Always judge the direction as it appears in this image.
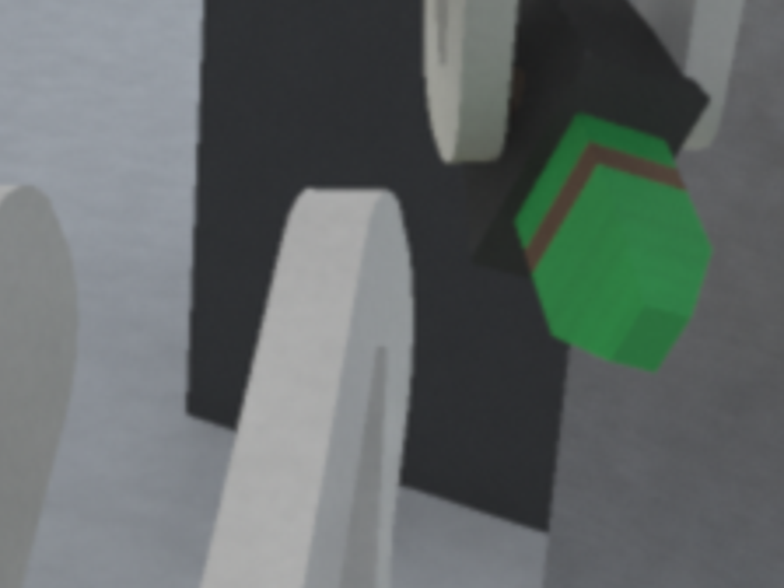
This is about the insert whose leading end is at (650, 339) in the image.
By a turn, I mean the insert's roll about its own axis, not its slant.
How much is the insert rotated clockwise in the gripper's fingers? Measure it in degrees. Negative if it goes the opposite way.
22

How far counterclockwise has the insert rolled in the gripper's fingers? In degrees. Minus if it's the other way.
-22
